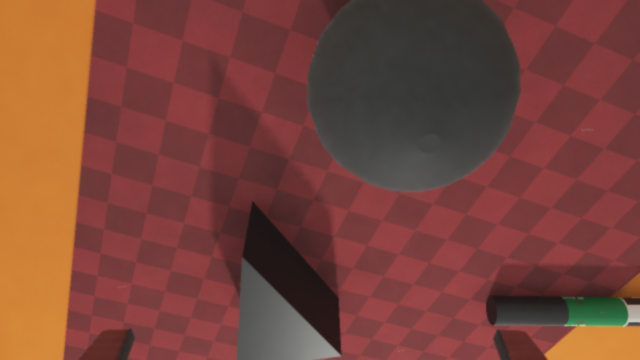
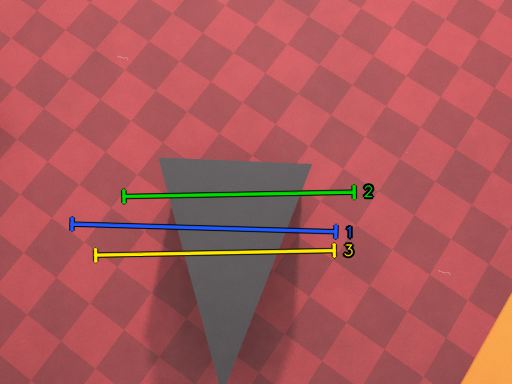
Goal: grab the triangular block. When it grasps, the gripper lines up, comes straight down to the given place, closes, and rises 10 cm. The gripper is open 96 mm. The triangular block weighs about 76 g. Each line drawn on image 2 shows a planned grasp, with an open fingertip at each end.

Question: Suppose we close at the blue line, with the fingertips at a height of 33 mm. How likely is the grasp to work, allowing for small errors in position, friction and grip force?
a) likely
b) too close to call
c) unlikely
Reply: a
